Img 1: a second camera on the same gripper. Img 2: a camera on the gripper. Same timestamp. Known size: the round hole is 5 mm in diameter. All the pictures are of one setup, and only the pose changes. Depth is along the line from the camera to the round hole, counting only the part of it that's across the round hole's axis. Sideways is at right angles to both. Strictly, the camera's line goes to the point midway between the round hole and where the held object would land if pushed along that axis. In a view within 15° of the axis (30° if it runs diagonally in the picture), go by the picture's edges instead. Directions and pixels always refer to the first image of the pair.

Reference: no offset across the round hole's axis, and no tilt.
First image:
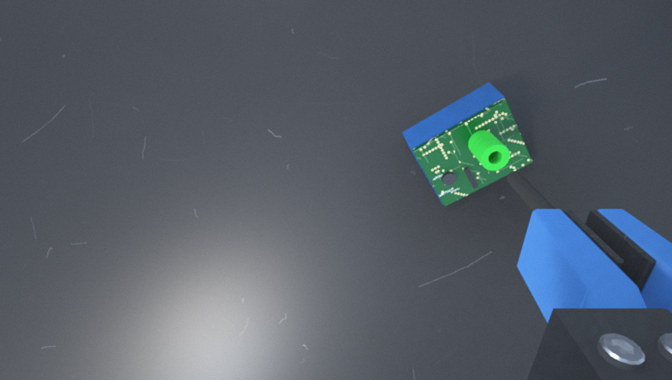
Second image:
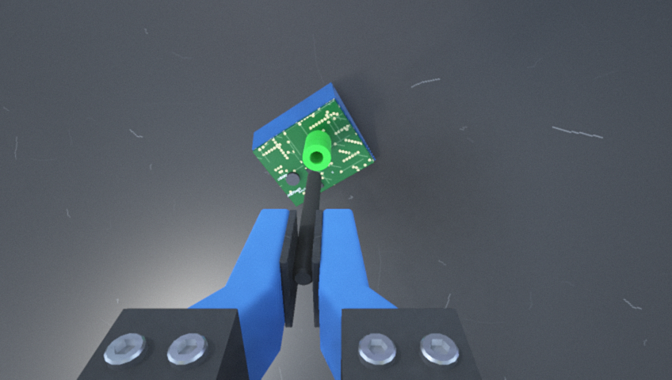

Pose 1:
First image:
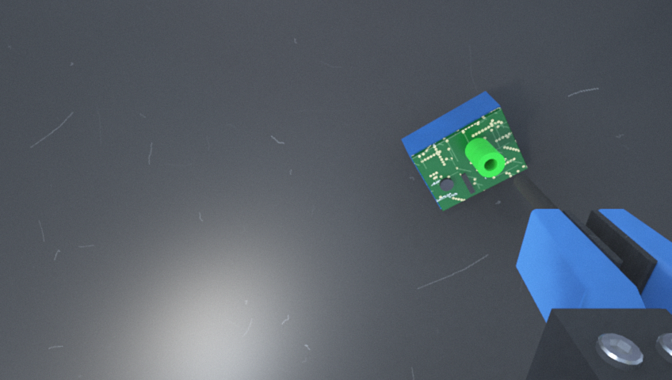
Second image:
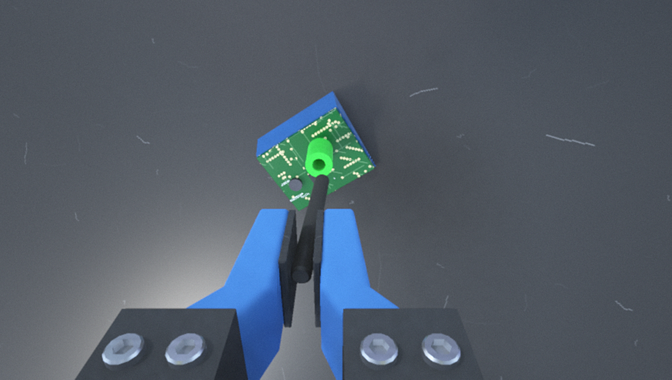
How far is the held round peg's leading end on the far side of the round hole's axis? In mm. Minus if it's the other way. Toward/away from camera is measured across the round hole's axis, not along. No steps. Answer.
-0.9
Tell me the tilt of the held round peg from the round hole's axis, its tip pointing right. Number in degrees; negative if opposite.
1.1
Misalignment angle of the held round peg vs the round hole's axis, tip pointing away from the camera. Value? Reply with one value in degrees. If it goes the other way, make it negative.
3.9
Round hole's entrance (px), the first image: [491, 165]
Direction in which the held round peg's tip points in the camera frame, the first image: [0.06, -0.44, 0.90]
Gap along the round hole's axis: 18.9 mm

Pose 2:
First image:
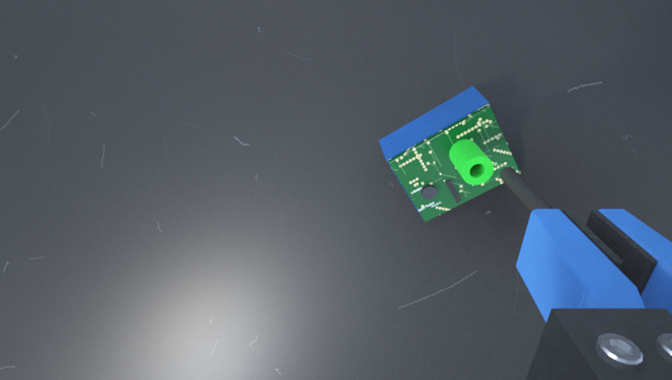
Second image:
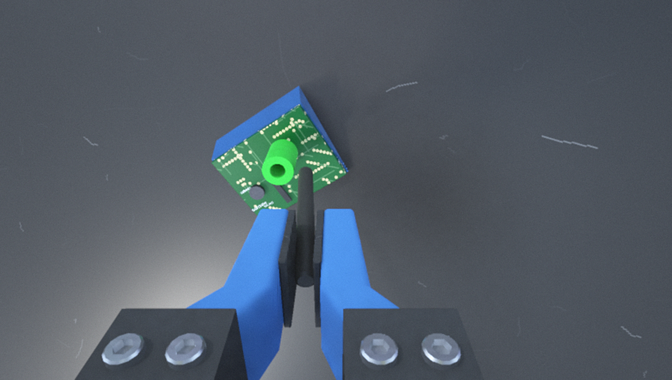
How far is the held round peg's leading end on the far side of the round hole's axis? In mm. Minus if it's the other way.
6.4
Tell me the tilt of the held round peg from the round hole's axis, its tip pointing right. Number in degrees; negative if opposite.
-0.9
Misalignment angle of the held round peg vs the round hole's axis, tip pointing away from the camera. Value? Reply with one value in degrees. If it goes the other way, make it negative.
-4.8
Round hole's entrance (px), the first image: [477, 171]
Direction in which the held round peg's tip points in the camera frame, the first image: [-0.07, -0.51, 0.86]
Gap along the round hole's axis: 0.3 mm

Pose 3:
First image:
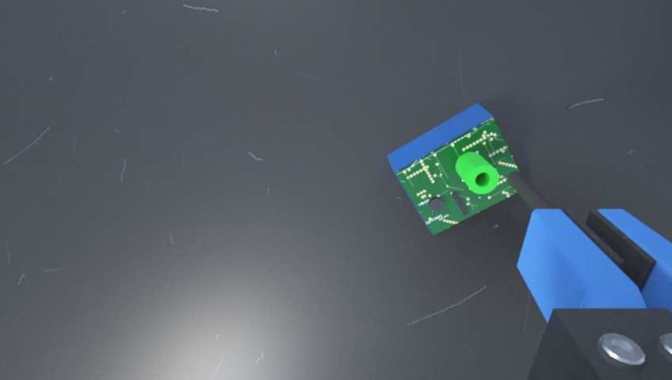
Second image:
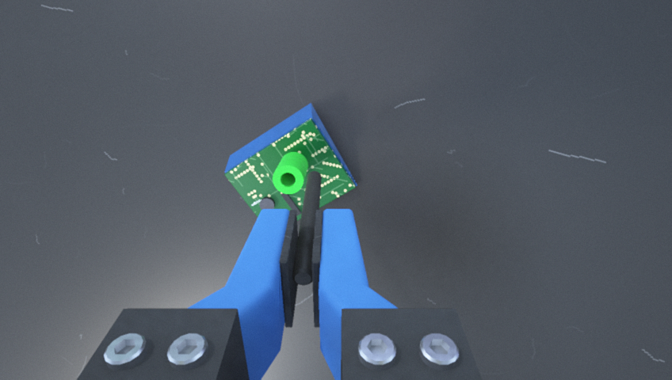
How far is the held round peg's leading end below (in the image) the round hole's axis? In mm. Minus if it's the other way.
-1.7
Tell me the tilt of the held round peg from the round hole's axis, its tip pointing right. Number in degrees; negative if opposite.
-1.9
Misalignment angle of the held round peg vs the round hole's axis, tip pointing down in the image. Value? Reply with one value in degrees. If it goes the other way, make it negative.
-5.9
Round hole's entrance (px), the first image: [483, 179]
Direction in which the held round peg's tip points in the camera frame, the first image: [0.00, -0.47, 0.88]
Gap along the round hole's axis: 1.3 mm

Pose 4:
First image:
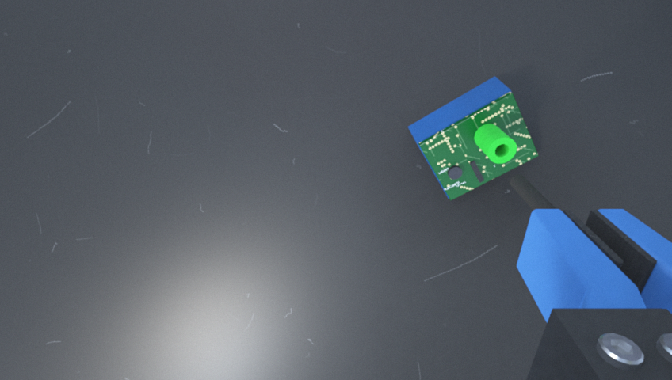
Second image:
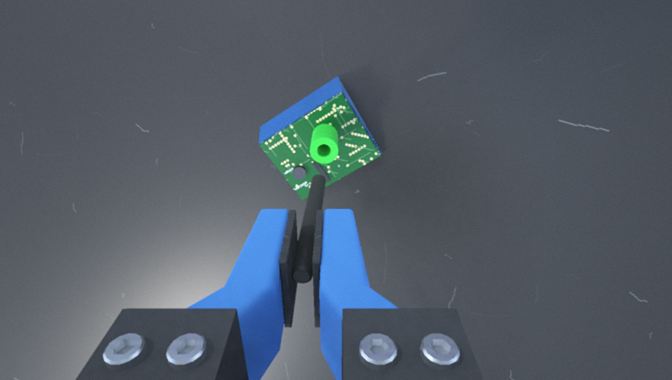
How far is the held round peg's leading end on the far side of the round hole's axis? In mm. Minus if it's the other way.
1.3
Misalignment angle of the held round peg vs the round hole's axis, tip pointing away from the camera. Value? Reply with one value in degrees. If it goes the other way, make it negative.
2.9
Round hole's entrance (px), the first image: [502, 150]
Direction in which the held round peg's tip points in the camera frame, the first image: [0.03, -0.44, 0.90]
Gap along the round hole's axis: 17.0 mm
